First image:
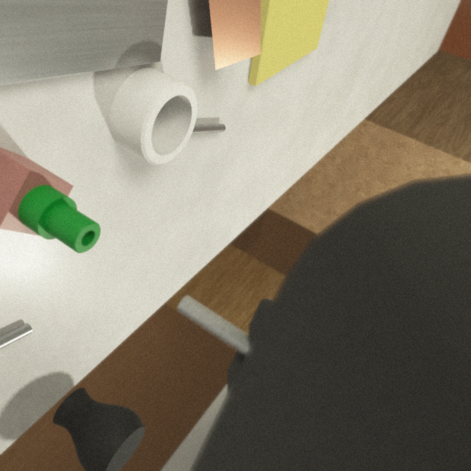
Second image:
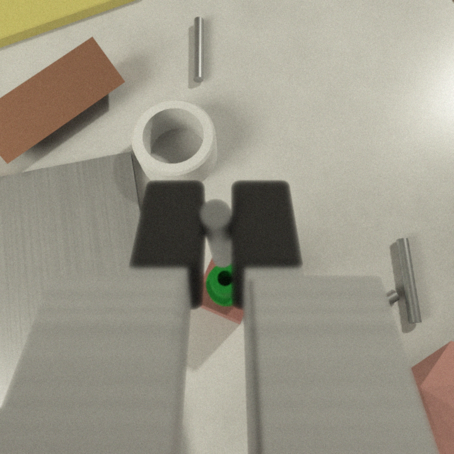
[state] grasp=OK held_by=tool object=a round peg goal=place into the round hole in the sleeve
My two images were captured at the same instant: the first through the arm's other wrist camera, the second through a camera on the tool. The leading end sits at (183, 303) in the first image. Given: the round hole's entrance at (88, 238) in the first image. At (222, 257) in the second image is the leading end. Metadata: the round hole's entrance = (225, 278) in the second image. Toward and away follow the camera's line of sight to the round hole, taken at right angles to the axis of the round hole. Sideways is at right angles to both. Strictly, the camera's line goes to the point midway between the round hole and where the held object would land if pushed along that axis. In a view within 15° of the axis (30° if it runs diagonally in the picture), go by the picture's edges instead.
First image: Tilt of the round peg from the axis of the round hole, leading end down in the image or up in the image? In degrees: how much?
0°

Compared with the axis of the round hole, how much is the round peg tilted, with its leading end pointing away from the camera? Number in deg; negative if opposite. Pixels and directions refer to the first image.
0

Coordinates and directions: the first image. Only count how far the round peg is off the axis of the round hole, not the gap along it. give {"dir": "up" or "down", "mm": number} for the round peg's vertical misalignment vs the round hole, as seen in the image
{"dir": "down", "mm": 0.7}

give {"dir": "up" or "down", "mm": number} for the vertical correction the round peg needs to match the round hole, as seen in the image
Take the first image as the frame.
{"dir": "up", "mm": 0.7}

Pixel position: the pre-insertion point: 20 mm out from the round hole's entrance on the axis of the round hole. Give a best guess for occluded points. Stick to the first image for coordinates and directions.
(139, 271)

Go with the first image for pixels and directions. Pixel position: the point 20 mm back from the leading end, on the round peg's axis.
(245, 344)

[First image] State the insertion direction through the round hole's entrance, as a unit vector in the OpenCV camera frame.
[-0.82, -0.47, 0.32]

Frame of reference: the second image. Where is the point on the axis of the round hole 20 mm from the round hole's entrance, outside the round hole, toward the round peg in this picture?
(223, 267)

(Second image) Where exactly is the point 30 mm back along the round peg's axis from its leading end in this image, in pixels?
(217, 222)

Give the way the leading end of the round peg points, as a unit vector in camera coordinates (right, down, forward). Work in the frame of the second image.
[0.02, 0.27, 0.96]

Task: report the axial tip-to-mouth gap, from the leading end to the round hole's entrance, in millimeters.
36.2 mm

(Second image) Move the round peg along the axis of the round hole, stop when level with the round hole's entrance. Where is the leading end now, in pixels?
(226, 280)

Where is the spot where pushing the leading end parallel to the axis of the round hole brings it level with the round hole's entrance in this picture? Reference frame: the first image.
(86, 239)
